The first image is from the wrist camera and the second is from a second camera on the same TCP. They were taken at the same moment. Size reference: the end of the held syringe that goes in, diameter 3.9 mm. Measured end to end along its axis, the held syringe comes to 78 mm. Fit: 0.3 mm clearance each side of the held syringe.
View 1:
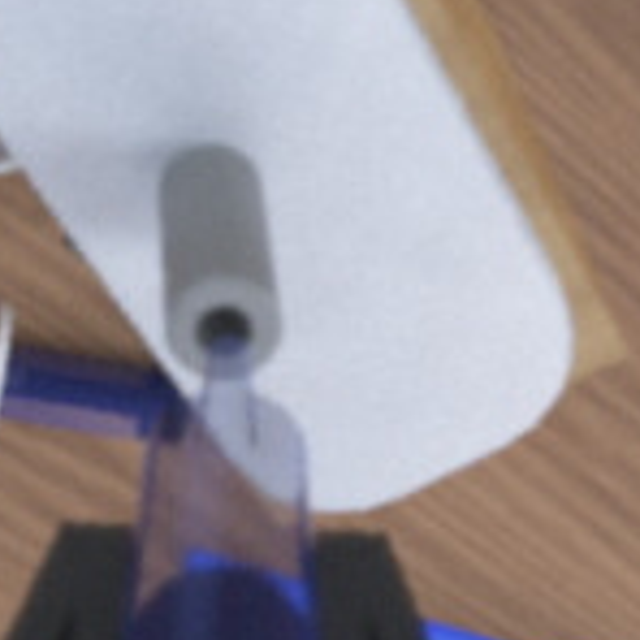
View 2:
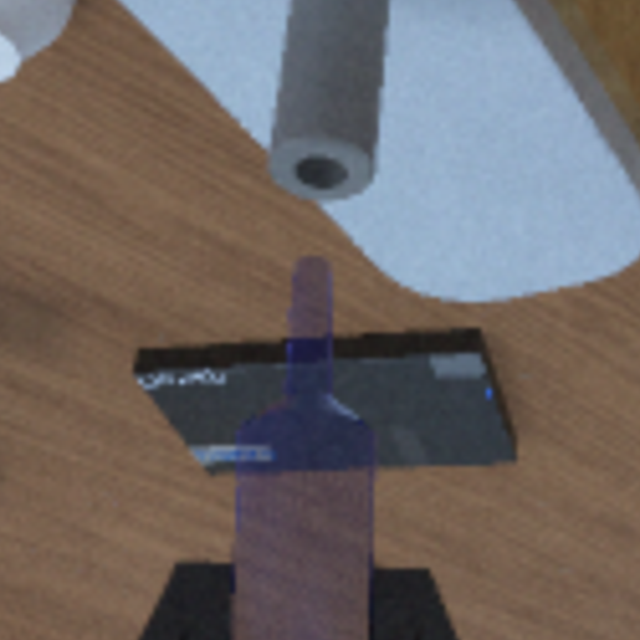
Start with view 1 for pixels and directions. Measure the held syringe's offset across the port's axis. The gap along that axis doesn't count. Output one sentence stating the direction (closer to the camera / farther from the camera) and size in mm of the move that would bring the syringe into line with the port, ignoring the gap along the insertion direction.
Move it 2 mm farther from the camera.
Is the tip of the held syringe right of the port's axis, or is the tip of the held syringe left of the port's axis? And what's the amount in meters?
0.000 m
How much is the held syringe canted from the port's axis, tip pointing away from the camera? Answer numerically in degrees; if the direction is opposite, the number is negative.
+5
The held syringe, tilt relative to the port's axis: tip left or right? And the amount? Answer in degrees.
right, 3°
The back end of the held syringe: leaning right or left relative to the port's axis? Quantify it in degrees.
left, 3°
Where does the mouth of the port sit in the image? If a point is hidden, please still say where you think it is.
[223, 331]
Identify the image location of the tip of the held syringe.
[229, 356]
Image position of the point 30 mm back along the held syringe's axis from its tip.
[222, 584]
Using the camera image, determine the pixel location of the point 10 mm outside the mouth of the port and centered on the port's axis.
[230, 402]
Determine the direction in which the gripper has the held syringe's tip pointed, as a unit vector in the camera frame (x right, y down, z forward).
[0.01, -0.52, 0.85]
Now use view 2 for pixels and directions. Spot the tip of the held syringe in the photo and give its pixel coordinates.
[312, 265]
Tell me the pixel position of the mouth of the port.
[320, 172]
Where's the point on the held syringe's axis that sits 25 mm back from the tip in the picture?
[303, 555]
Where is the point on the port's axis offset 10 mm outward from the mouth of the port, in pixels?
[309, 272]
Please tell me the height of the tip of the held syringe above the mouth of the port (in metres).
0.008 m
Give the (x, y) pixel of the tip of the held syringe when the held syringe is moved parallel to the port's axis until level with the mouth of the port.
[320, 189]
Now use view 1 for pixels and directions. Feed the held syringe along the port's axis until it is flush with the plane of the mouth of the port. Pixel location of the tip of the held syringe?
[223, 303]
